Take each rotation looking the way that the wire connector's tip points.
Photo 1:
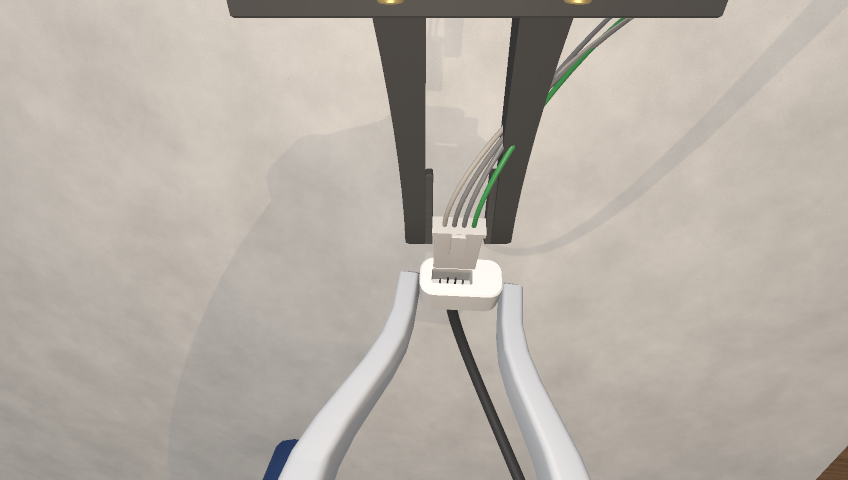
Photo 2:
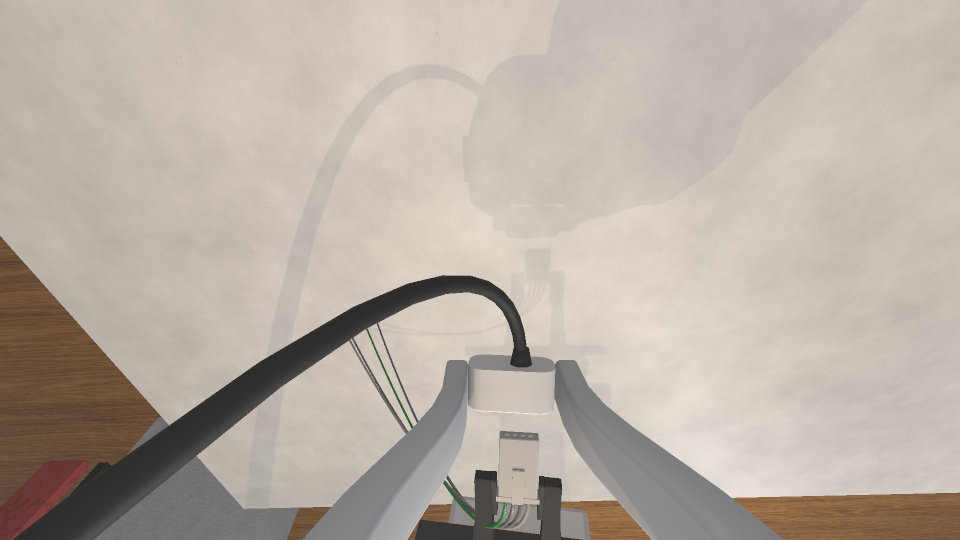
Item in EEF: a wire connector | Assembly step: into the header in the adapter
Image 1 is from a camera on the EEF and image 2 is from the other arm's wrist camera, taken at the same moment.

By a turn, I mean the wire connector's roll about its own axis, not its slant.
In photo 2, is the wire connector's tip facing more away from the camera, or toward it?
toward
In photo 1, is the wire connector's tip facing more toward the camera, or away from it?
away
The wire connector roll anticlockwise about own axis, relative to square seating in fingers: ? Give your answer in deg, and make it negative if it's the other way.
-3
